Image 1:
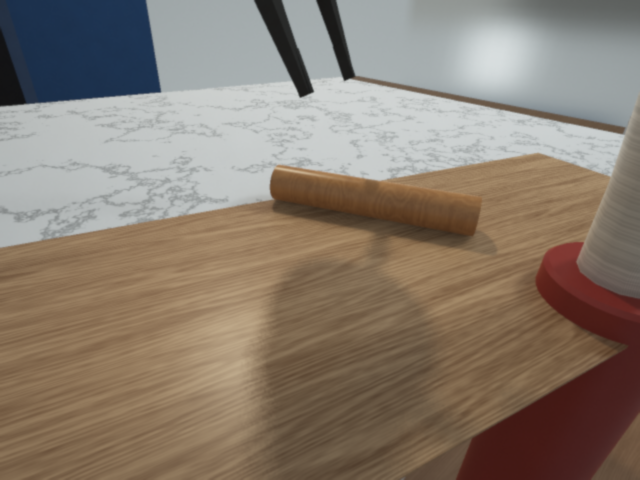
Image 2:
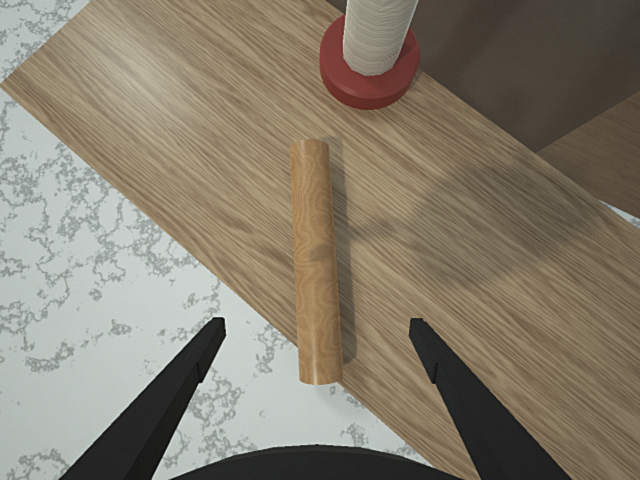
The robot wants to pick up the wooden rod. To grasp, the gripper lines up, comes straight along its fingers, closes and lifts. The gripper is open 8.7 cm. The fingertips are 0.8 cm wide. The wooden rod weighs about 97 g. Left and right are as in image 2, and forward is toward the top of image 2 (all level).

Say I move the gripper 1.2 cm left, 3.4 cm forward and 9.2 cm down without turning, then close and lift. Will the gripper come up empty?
No

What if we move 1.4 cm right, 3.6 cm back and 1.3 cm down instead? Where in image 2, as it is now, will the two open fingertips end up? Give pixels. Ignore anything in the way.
[258, 398] and [432, 398]

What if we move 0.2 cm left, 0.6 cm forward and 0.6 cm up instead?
[218, 315] and [409, 316]

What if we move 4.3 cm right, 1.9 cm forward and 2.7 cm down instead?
[316, 285] and [466, 286]

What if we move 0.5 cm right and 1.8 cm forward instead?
[238, 287] and [418, 288]
